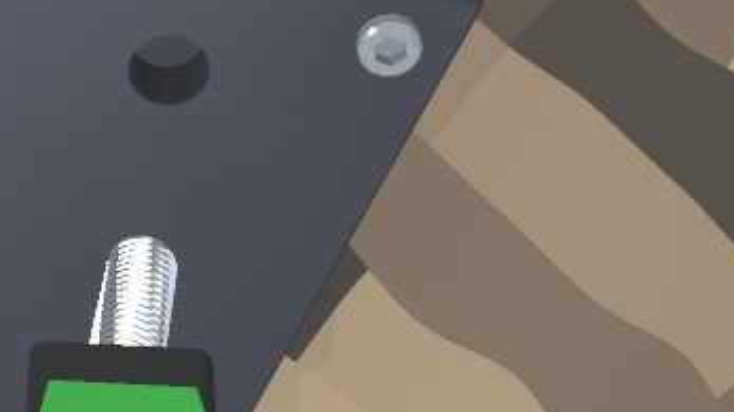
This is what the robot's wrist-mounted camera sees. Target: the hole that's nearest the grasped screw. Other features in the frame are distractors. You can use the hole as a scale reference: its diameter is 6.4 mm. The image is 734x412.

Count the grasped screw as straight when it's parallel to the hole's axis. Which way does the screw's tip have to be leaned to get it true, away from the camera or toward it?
Toward

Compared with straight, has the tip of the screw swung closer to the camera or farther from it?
farther

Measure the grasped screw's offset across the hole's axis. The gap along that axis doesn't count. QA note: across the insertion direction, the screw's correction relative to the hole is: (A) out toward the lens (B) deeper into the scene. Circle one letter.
A

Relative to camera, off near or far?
Far

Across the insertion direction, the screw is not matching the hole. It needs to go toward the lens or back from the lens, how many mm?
Toward the lens, 3.9 mm.

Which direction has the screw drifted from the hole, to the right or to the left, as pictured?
It has drifted to the left.

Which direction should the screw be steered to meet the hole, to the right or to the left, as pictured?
It should be steered to the right.

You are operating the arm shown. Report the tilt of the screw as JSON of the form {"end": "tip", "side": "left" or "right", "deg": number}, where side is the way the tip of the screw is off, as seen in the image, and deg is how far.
{"end": "tip", "side": "right", "deg": 5.1}

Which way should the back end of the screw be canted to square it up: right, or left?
It should be canted right.
